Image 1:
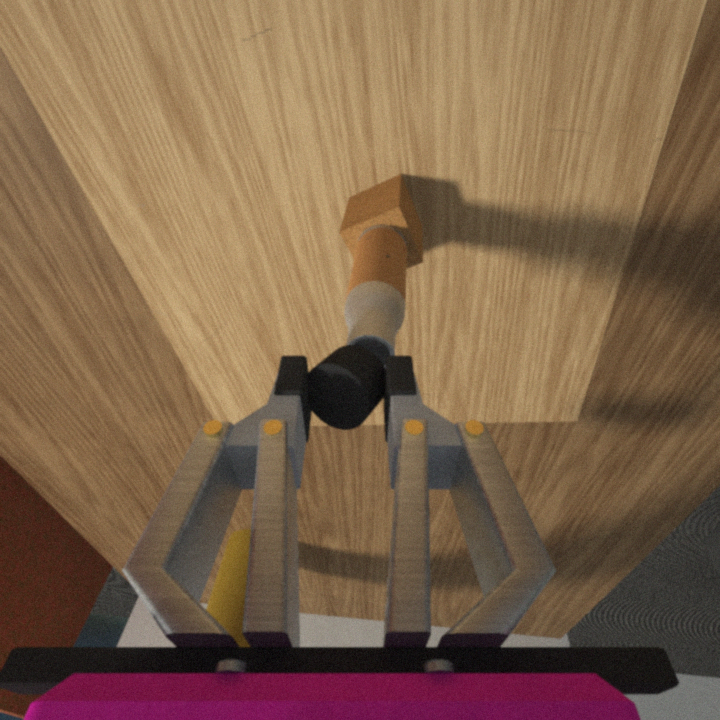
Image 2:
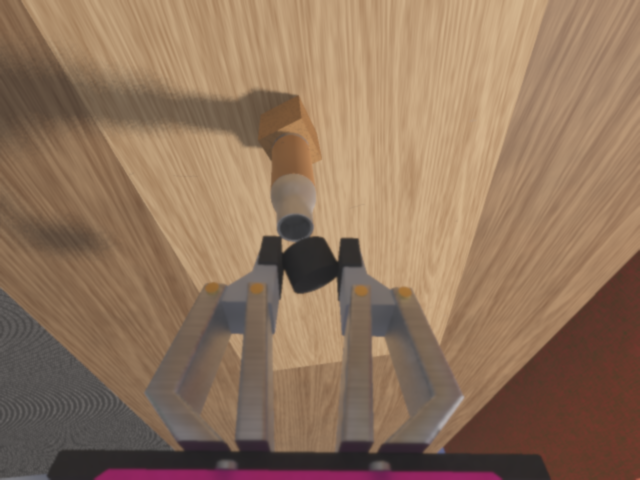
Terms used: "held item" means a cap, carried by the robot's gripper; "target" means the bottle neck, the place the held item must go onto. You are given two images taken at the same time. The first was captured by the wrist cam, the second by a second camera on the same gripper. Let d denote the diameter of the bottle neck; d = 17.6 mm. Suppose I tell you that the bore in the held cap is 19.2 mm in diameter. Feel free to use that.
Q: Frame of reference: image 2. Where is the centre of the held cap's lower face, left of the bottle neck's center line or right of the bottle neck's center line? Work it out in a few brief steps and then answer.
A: Leading end at x=303, y=251, bottle neck at x=295, y=228
Gap along the axis ≈ 13.0 mm
Pushed straight on, it lands at x=301, y=231
Its miss has a component of 6.4 px right
Scale that way ≈ 2.13 px/mm
Offset = 6.4 / 2.13 = 3.0 mm
Answer: Right
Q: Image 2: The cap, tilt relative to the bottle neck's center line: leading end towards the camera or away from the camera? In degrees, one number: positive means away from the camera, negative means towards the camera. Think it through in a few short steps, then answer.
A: Leading end at x=303, y=251
10 mm back along its center line: x=312, y=269
If it were straight, that would be at x=304, y=267
The difference has a component of 4.3 px away from the camera
At about 1.58 px/mm, that's 4.3 / 1.58 = 2.7 mm
Its rear end leans asin(2.7 / 10) = 16° that way, so its leading end points towards the camera
Answer: -16
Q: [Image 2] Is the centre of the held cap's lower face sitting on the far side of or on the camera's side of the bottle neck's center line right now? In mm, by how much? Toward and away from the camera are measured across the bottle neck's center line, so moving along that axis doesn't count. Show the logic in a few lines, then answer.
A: Image 2: leading end at x=303, y=251, bottle neck at x=295, y=228
Image 1: leading end at x=357, y=376, bottle neck at x=369, y=354
Let g be the gap along the axis, d the offset away from image 2's camera, and s the offset to the right in image 2
s ≈ 3.0 mm
In image 2 it looks 10.1 mm out along the axis: 0.65 g + 0.76 d - 0.01 s = 10.1
In image 1 it looks 7.3 mm out along the axis: 0.67 g - 0.74 d + 0.08 s = 7.3
Solving: g = 13.0 mm, d = 2.2 mm
Answer: Far side, 2.2 mm
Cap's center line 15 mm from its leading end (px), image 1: x=335, y=397
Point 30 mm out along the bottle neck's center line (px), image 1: x=362, y=421
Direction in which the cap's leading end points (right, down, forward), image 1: [0.43, -0.40, 0.81]
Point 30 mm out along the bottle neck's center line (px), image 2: x=297, y=277
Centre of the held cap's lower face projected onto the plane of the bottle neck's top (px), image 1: x=361, y=349
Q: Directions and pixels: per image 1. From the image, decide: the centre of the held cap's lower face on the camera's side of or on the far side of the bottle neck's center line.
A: Camera's side
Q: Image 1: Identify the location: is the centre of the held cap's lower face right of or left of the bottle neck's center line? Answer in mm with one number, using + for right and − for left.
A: -3.3
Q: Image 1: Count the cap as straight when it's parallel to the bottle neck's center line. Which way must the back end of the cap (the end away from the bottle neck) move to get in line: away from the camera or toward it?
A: Away from the camera
